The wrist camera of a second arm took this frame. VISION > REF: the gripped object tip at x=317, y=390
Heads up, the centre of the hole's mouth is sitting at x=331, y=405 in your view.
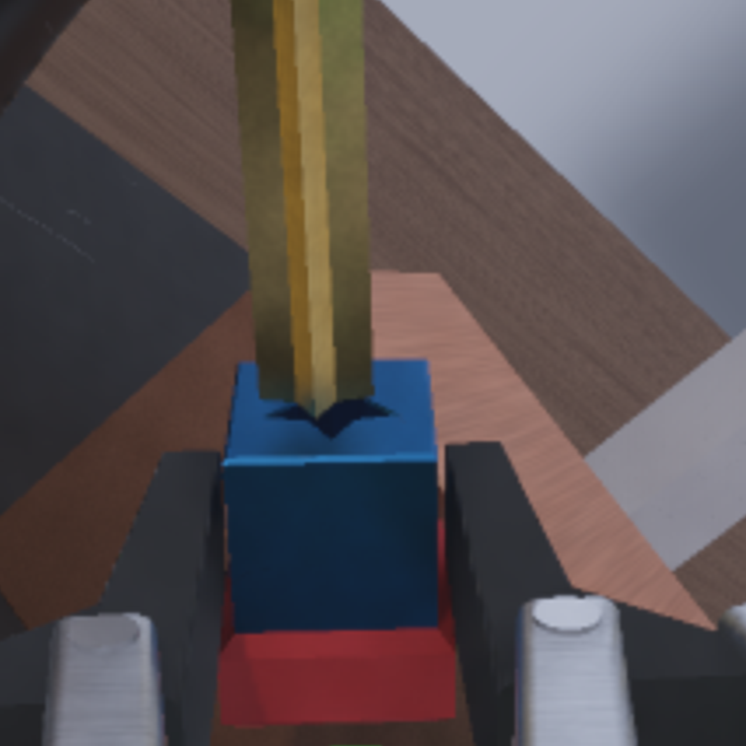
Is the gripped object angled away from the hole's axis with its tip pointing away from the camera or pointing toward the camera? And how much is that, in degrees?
1° away

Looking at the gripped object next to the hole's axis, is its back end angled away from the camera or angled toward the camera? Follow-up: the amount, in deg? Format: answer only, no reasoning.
1° toward

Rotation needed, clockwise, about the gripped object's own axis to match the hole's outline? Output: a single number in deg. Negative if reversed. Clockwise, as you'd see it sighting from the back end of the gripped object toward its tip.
-1

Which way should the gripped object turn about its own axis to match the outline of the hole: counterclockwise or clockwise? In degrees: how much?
1° counterclockwise

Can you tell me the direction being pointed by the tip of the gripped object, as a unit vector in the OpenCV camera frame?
[0.01, 0.88, 0.48]

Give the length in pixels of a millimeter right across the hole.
11.7

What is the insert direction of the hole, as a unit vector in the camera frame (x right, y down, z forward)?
[0.00, 0.88, 0.47]

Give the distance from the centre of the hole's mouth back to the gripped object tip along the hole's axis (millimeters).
2.6

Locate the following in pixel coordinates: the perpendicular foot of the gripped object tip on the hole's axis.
x=330, y=378

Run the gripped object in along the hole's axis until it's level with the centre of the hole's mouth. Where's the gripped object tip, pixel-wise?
x=318, y=417

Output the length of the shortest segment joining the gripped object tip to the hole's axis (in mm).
2.4

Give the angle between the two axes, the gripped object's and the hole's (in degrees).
1
